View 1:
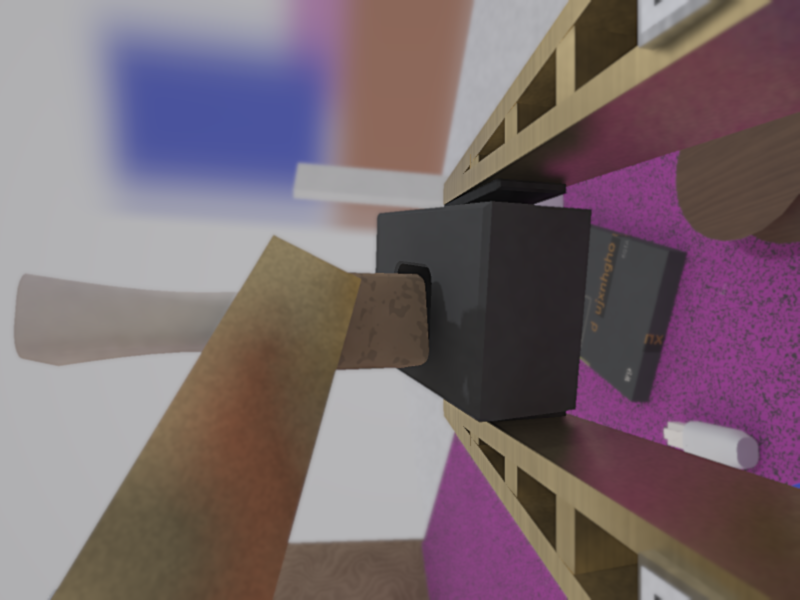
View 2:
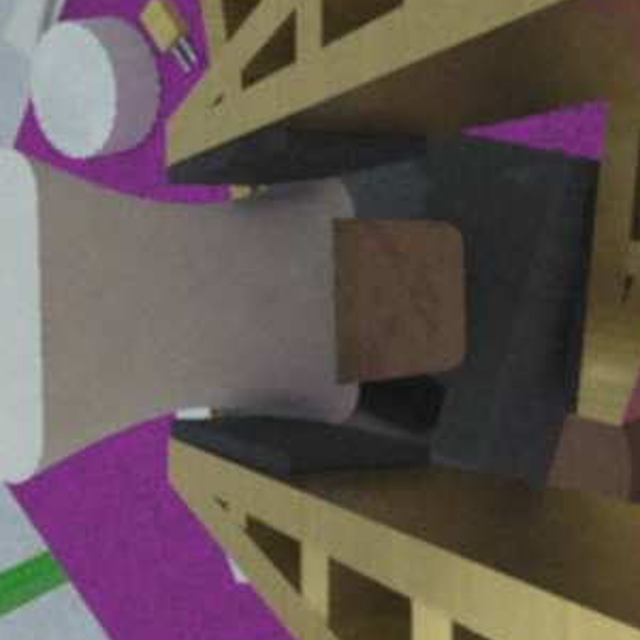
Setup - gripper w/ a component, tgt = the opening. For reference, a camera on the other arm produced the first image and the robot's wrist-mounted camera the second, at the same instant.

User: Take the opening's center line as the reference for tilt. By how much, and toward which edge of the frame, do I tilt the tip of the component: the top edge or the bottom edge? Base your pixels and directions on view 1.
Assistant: 2° toward the top edge

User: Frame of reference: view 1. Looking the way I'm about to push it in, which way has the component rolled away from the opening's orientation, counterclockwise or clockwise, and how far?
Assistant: Counterclockwise, 17°.

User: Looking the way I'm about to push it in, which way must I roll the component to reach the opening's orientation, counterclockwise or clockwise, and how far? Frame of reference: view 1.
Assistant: Clockwise, 17°.

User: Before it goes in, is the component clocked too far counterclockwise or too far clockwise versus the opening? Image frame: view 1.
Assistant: counterclockwise

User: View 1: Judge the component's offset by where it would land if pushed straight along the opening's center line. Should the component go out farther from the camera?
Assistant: Yes

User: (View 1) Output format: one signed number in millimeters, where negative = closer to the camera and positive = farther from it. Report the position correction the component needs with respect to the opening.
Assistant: 6.1

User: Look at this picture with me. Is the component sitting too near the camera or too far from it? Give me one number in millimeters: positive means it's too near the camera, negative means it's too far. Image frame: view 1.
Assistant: +6.1 mm

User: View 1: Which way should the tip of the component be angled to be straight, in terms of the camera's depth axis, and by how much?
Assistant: Away from the camera, 2°

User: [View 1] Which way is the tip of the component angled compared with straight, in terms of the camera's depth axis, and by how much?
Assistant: Toward the camera, 2°

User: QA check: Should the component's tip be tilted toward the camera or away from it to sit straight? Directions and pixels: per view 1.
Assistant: The tip should be tilted 2° away from the camera.

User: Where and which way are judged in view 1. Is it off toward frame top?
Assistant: No
